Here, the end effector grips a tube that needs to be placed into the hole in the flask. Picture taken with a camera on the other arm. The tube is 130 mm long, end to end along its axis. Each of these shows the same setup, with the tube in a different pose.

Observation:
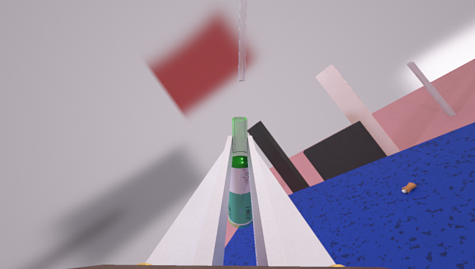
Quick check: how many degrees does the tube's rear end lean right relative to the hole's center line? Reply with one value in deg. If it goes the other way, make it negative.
2
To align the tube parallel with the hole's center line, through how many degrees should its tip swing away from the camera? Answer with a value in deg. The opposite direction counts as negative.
14
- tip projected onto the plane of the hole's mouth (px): [241, 117]

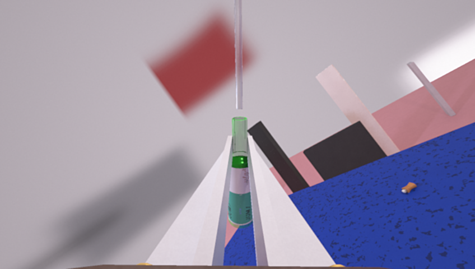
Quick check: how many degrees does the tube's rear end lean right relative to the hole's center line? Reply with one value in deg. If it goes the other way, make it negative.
0
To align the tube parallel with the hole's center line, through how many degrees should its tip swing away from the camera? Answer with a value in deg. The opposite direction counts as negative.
0
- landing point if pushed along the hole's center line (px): [239, 118]

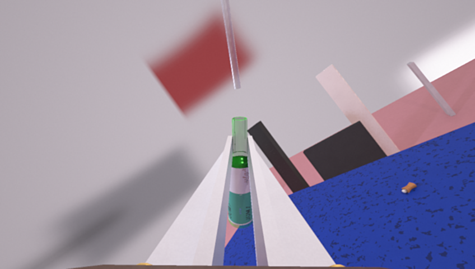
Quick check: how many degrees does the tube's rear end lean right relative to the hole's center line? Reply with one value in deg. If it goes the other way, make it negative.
-7
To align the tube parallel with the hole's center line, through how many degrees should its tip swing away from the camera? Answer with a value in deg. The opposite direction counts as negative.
-3
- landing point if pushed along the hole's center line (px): [238, 118]
